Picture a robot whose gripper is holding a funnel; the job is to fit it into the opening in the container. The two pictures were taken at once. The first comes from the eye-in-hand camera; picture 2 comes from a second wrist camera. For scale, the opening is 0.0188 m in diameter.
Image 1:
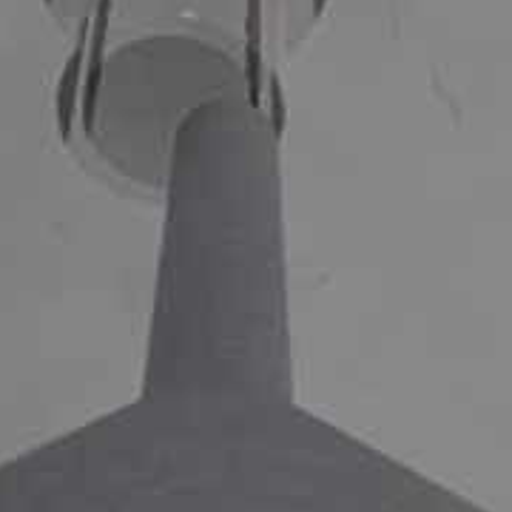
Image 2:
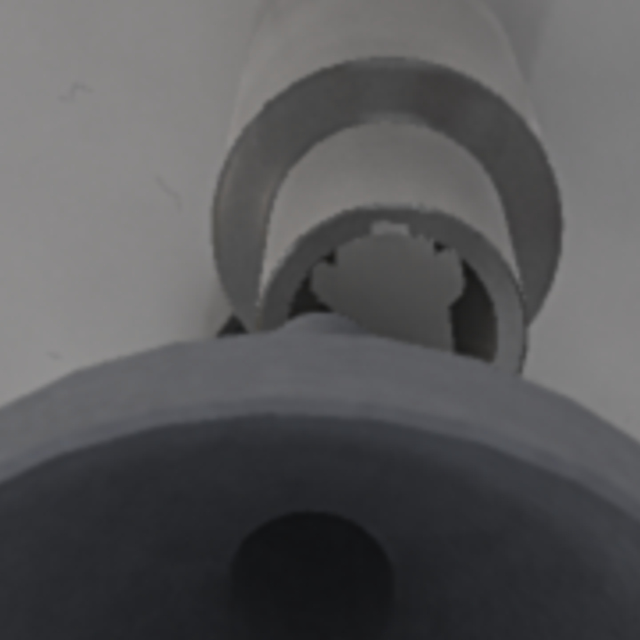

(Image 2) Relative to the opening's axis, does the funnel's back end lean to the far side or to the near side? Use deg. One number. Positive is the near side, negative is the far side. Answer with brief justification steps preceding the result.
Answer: Leading end at (321, 370)
50 mm back along its center line: (309, 610)
If it were straight, that would be at (311, 606)
The difference has a component of 3.9 px to the far side
At about 14.13 px/mm, that's 3.9 / 14.13 = 0.3 mm
Its back end leans asin(0.3 / 50) = 0° that way
So: 0
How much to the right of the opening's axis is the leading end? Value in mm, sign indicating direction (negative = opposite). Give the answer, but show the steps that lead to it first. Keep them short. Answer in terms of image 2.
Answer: Leading end at (321, 370), opening at (392, 335)
Gap along the axis ≈ 7.3 mm
Pushed straight in, it lands at (323, 344)
Its miss has a component of 69.1 px left
Scale that way ≈ 11.3 px/mm
Offset = 69.1 / 11.3 = 6.1 mm
So: -6.1
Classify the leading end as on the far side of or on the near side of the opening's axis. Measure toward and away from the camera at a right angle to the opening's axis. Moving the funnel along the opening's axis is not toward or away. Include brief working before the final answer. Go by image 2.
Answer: Image 2: leading end at (321, 370), opening at (392, 335)
Image 1: leading end at (226, 143), opening at (170, 113)
Let g be the gap along the axis, d the offset away from image 2's camera, and s the offset to the right in image 2
s ≈ -6.1 mm
In image 2 it looks 2.7 mm out along the axis: 0.3 g + 0.95 d + 0.05 s = 2.7
In image 1 it looks 2.5 mm out along the axis: 0.51 g - 0.86 d + 0.09 s = 2.5
Solving: g = 7.4 mm, d = 0.8 mm
So: Far side
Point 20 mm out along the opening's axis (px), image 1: (161, 218)
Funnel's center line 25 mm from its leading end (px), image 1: (221, 284)
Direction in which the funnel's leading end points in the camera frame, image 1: [-0.01, -0.55, 0.84]
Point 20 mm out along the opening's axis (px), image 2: (395, 409)
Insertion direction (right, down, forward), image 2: [-0.02, -0.26, 0.97]
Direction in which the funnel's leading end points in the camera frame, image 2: [-0.01, -0.26, 0.97]
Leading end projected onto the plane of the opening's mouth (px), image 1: (228, 107)
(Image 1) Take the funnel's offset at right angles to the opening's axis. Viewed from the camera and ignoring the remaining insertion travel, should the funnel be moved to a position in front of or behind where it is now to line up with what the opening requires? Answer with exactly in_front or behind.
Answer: behind
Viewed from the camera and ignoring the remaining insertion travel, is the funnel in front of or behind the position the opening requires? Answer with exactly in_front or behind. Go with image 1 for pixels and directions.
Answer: in_front
